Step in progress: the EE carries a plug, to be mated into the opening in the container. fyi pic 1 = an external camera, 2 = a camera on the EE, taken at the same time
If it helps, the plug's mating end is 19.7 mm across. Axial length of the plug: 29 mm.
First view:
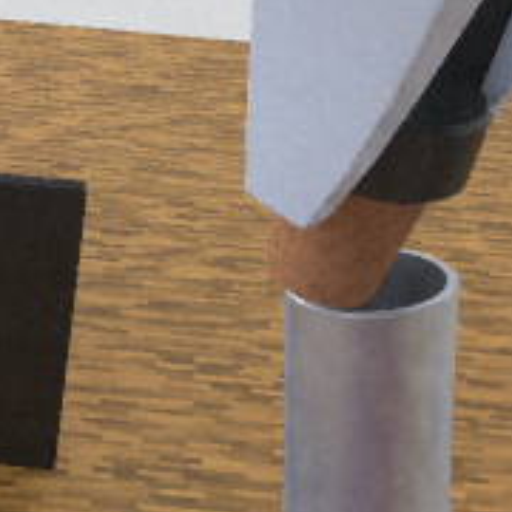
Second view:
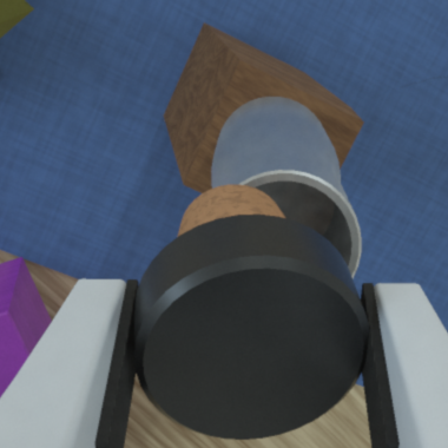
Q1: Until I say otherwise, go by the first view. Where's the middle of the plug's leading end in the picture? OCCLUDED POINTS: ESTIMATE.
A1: (319, 277)
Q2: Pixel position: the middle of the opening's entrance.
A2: (371, 279)
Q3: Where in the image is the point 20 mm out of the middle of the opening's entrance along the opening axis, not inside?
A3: (374, 139)
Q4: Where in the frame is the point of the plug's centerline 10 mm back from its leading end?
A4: (342, 212)
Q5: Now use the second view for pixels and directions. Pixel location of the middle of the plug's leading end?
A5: (232, 230)
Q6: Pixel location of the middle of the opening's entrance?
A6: (284, 247)
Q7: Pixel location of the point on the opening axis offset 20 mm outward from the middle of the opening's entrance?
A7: (289, 293)
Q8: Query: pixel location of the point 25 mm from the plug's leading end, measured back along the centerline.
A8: (251, 337)
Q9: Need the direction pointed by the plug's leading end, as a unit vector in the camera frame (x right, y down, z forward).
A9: [-0.16, -0.57, 0.80]
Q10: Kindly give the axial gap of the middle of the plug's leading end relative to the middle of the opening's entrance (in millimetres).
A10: 2.3 mm
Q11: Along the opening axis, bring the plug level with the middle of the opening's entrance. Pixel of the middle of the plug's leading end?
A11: (232, 226)
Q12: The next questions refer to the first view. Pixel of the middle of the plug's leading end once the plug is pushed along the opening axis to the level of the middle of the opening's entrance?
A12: (319, 293)
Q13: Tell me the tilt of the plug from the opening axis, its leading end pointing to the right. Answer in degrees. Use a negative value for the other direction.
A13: -16.8
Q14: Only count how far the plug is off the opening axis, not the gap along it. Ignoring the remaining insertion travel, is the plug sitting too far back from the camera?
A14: No.
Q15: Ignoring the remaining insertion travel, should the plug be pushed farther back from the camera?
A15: Yes.
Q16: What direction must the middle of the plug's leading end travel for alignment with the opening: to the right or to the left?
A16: right
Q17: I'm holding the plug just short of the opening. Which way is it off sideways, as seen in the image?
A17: Left.
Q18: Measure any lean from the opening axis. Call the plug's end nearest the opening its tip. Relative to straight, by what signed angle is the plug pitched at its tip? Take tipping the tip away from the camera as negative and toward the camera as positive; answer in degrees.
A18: -3.0°
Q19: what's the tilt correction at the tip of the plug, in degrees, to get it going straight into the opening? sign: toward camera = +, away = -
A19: +3.0°
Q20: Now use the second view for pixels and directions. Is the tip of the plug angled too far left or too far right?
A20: Too far left
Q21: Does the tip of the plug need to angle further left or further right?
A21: Further right
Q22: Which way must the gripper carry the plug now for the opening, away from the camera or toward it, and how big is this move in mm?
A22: Away from the camera, 3.4 mm.
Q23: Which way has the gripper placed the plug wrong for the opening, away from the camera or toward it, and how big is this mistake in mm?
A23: Toward the camera, 3.4 mm.
